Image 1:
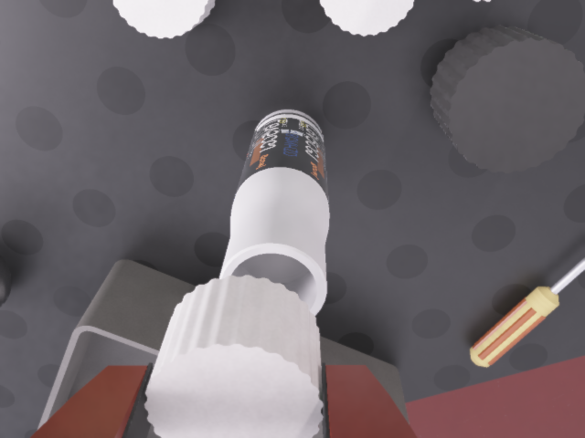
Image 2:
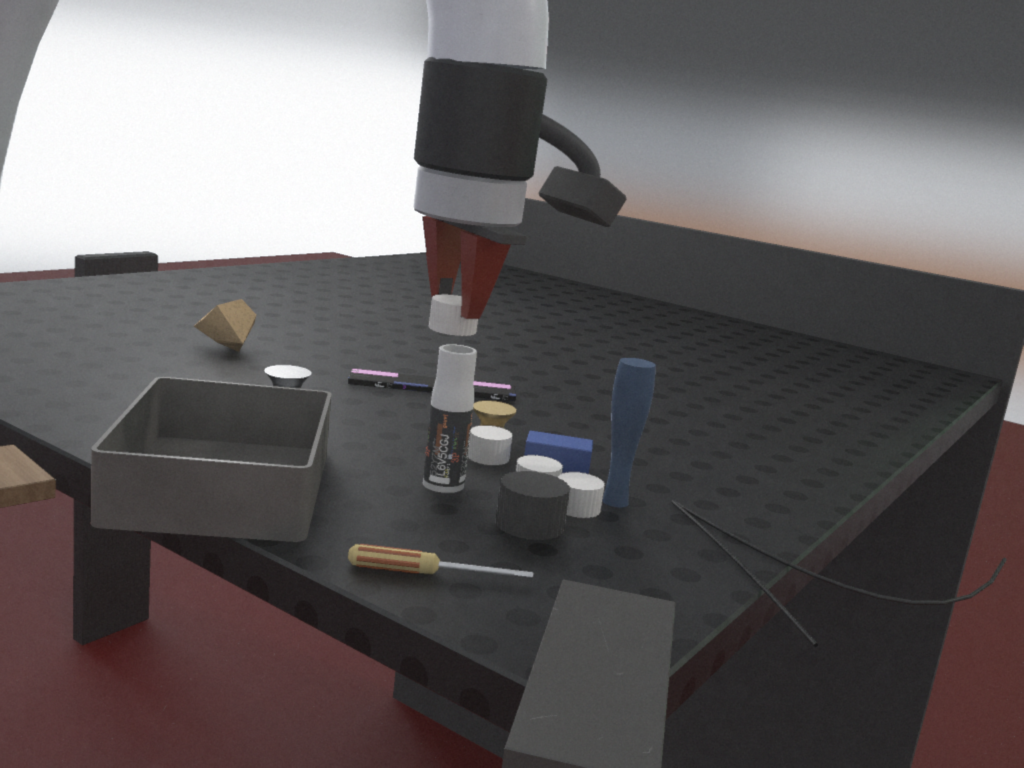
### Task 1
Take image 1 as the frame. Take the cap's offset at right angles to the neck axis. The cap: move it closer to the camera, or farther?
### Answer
Closer

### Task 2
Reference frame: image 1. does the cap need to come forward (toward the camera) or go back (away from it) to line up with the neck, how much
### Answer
forward, 3.7 mm

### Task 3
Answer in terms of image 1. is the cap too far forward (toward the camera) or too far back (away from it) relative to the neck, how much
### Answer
too far back, 3.7 mm

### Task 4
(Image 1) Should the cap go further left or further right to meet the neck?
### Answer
right

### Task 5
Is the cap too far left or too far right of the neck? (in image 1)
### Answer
left

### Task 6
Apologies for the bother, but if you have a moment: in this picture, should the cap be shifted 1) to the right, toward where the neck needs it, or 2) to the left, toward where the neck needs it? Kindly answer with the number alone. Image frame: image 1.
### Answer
1
